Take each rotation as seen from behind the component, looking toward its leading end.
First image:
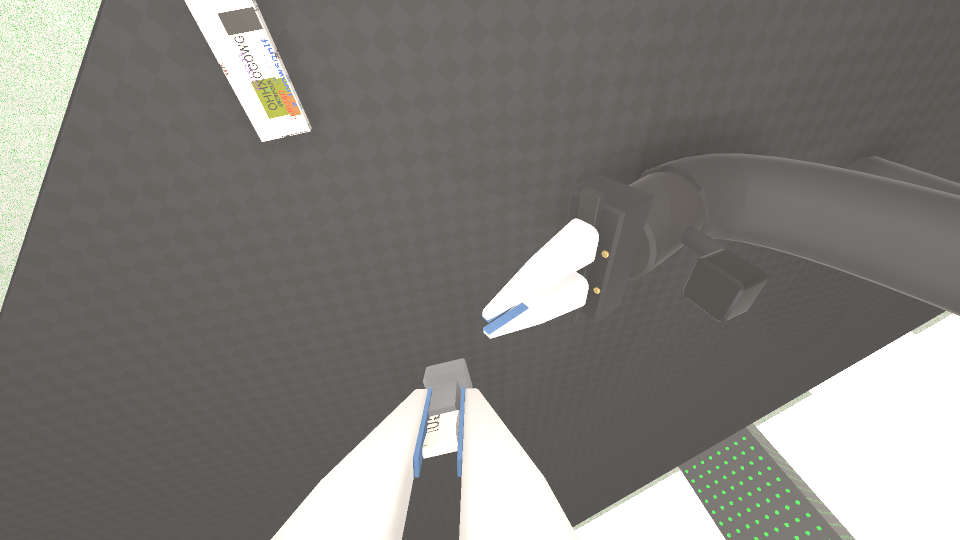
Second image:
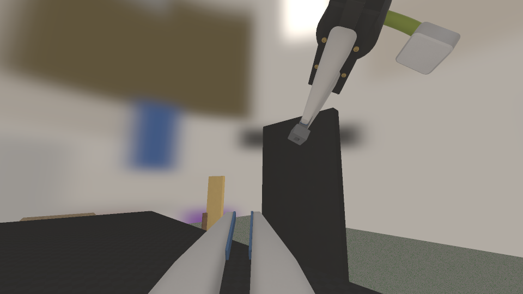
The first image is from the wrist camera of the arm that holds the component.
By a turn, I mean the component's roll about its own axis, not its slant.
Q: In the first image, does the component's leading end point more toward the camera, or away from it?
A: away

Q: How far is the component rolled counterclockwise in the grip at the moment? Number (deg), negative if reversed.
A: +14
